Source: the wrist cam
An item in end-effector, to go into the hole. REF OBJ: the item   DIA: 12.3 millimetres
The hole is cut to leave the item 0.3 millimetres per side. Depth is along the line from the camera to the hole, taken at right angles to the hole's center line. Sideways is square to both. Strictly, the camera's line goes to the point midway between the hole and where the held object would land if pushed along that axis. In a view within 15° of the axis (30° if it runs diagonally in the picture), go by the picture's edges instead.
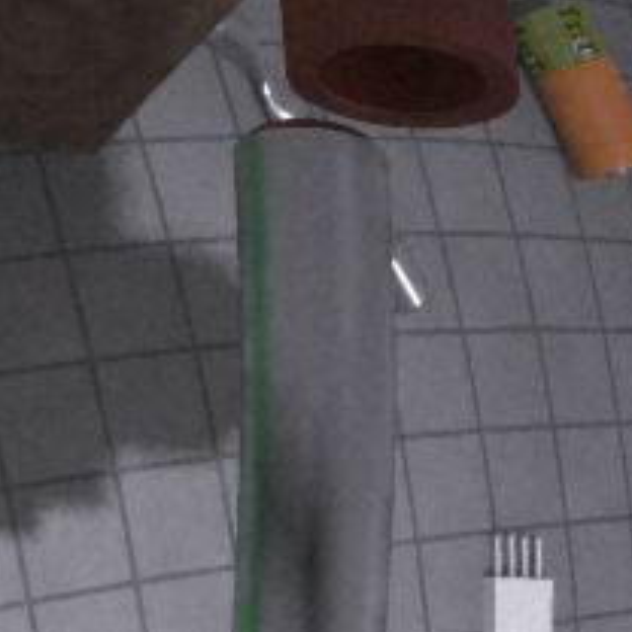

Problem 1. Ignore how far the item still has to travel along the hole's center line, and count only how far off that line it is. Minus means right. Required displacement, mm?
-7.6 mm
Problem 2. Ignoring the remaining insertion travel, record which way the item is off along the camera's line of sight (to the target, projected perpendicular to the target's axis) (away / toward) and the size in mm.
Away, 4.6 mm
